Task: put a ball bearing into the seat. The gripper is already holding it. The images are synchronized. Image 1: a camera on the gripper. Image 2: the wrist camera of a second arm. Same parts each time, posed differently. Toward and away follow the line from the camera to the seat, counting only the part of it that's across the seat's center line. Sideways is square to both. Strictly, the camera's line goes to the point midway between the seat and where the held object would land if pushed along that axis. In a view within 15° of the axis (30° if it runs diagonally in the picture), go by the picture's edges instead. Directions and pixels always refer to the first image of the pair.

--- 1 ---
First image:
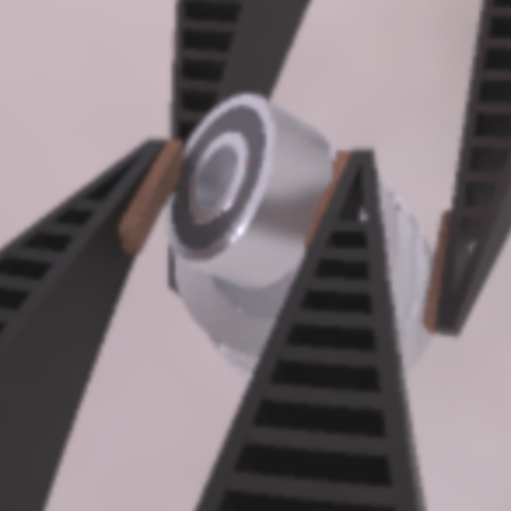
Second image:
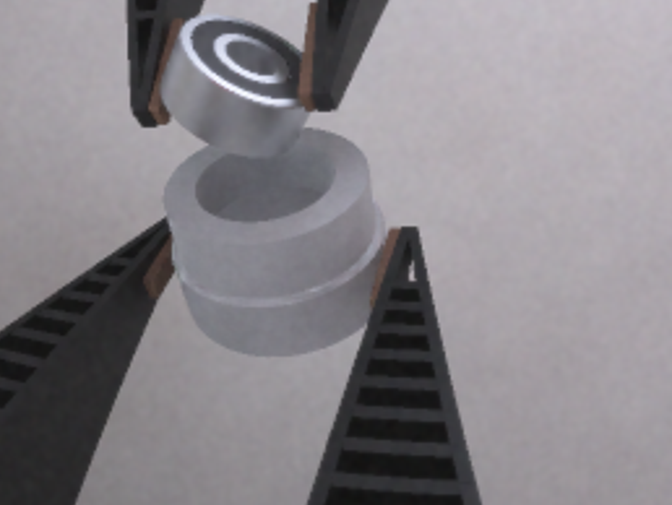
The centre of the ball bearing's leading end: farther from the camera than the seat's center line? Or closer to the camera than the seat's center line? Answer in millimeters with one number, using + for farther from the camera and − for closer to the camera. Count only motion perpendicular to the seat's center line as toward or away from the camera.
-3

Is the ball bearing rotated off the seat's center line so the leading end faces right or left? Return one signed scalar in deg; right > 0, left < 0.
+23

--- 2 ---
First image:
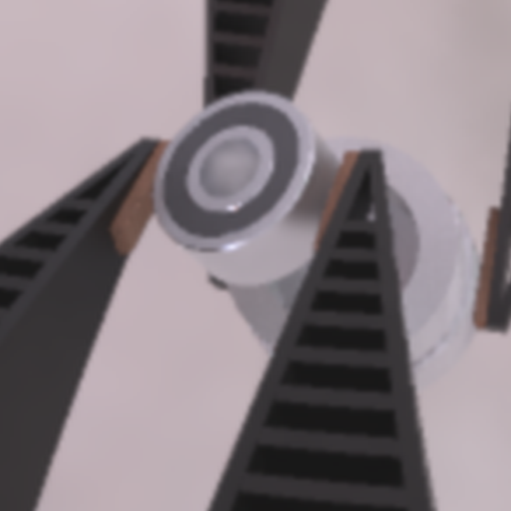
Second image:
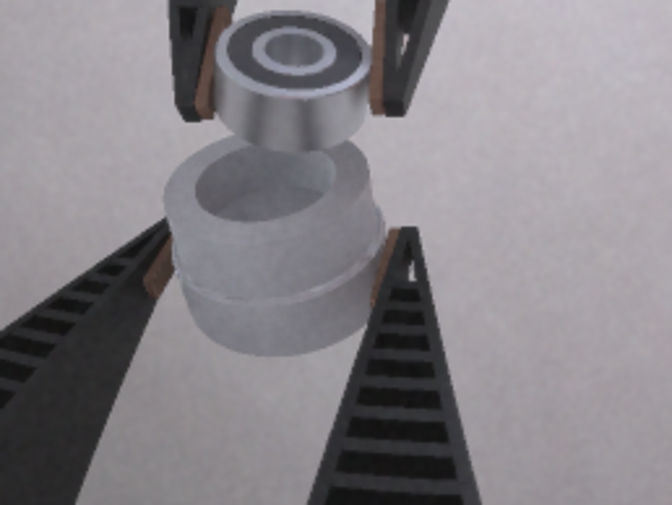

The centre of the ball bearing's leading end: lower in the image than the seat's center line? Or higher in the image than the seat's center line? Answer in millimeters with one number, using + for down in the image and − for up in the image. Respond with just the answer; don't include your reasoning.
0

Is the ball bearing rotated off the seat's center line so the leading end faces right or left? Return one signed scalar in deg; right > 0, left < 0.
+13

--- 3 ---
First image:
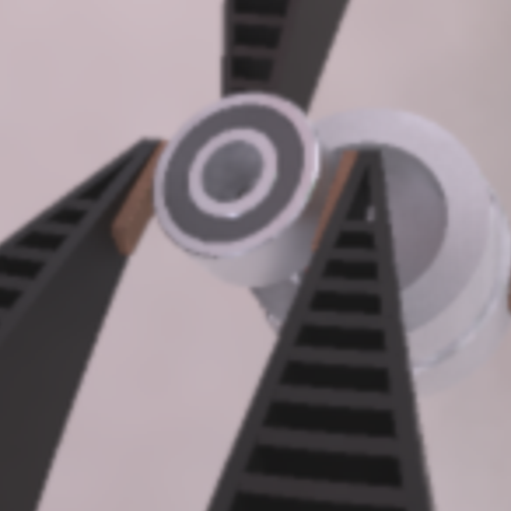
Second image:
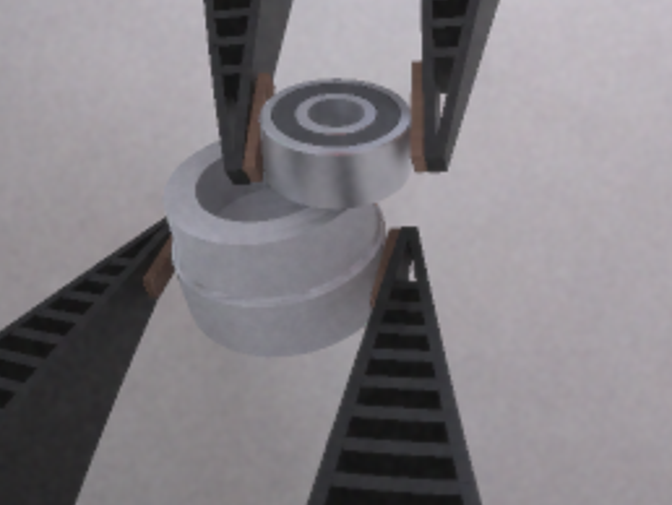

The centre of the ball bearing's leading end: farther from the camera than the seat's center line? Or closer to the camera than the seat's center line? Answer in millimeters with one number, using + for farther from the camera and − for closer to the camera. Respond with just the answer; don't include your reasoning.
+9

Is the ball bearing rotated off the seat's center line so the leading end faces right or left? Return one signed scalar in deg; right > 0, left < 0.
+5

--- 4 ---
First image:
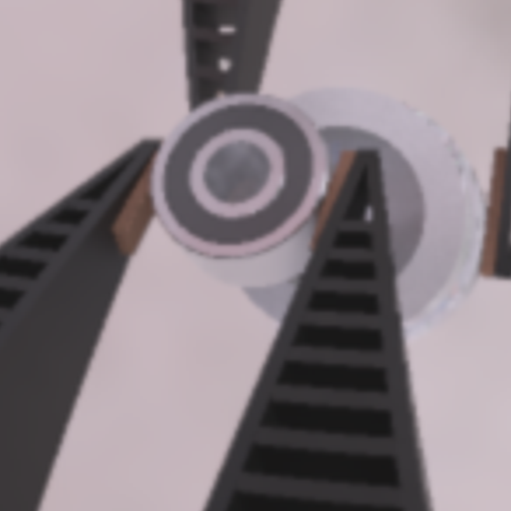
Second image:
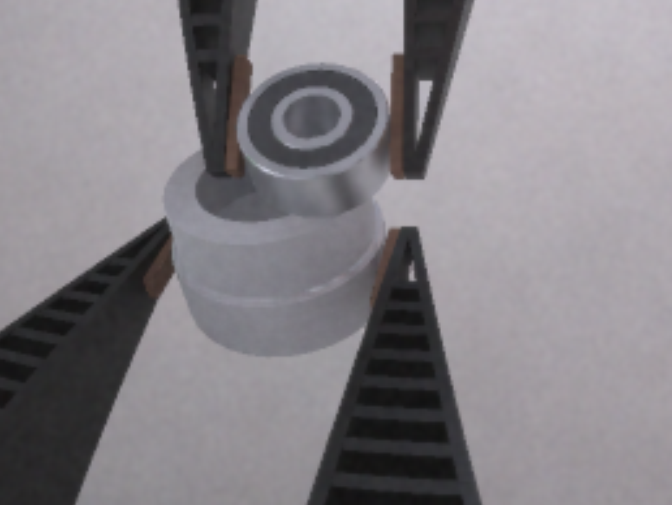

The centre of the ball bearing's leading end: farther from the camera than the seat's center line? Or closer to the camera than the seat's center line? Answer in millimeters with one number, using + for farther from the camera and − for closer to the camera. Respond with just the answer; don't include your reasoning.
+10

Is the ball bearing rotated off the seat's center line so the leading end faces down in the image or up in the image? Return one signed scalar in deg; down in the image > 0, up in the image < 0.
+17
